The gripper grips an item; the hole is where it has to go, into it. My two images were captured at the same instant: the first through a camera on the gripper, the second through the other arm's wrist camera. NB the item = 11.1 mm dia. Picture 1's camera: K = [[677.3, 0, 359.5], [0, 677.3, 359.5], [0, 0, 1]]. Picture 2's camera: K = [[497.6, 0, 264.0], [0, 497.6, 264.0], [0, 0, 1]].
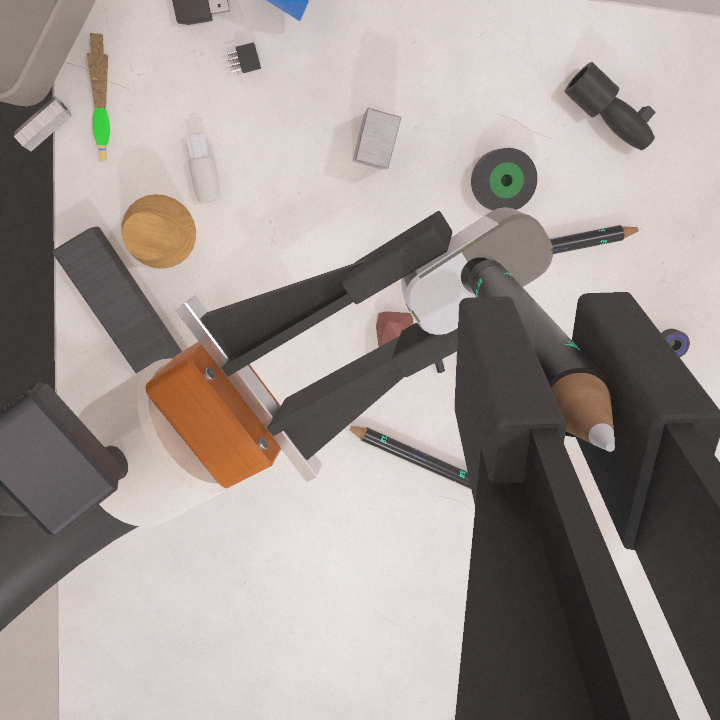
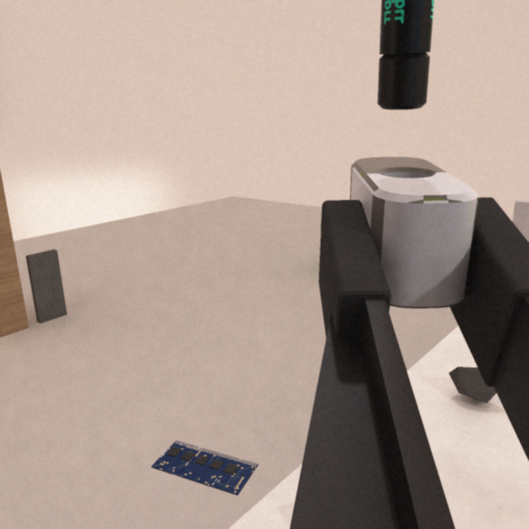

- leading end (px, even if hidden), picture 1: (487, 278)
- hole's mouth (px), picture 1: (480, 276)
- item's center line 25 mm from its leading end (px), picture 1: (500, 296)
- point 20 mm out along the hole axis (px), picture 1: (491, 289)
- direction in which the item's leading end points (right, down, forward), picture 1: [0.05, -0.30, 0.95]
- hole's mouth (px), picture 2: (406, 172)
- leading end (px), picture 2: (401, 107)
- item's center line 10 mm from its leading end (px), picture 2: (404, 61)
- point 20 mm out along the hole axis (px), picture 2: (413, 85)
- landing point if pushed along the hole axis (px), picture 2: (396, 171)
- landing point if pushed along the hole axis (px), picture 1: (479, 269)
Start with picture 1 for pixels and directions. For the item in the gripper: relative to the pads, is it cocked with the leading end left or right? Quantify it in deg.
3 deg right
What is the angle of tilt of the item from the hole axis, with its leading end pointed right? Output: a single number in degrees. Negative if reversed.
3
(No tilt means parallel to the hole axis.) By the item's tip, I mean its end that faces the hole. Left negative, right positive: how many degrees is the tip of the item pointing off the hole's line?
3°
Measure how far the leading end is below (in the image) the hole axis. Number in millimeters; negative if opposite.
-2
